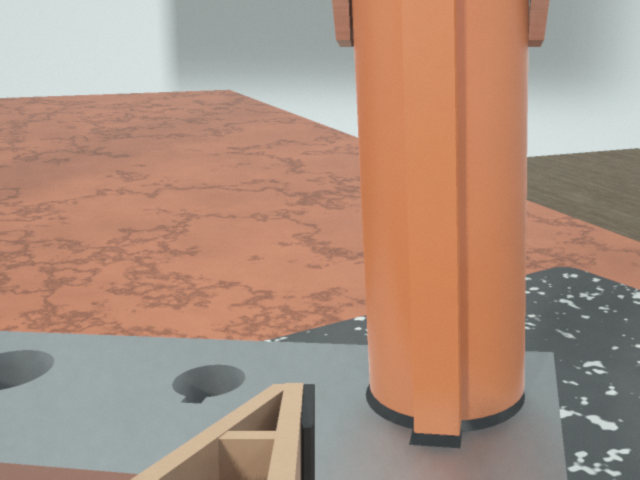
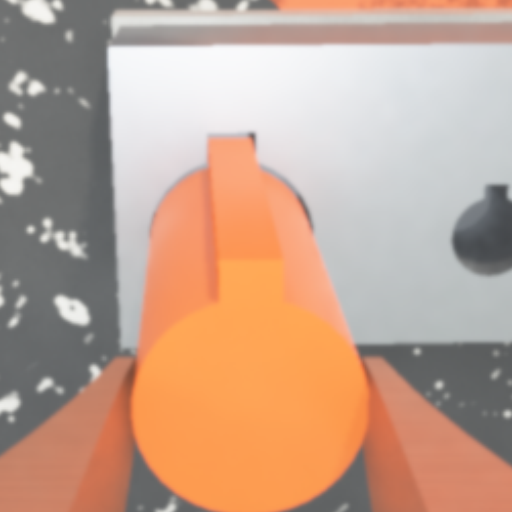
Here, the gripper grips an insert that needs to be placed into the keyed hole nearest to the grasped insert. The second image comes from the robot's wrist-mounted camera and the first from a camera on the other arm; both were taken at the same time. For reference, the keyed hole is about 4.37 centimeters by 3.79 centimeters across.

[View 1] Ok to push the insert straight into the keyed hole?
Yes. It's lined up and straight, so guide it straight in.

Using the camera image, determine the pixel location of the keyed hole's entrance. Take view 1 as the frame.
[444, 392]

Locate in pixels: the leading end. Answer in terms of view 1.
[445, 383]

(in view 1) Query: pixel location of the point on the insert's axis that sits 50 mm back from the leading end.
[442, 178]

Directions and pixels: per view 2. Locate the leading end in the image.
[230, 243]

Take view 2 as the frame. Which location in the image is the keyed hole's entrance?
[231, 240]

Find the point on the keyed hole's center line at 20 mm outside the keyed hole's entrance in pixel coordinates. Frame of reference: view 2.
[235, 266]

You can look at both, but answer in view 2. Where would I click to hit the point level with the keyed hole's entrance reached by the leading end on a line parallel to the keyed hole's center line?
[229, 240]

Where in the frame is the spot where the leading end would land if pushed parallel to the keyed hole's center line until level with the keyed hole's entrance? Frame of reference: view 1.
[446, 392]
